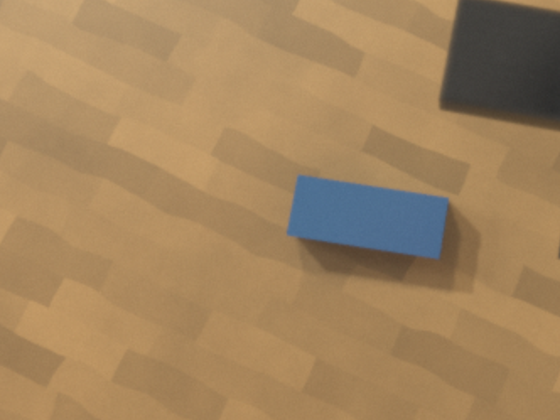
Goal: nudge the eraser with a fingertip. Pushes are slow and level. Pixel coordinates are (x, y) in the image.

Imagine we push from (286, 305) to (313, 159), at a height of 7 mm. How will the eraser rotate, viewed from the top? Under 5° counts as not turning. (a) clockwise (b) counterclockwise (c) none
a
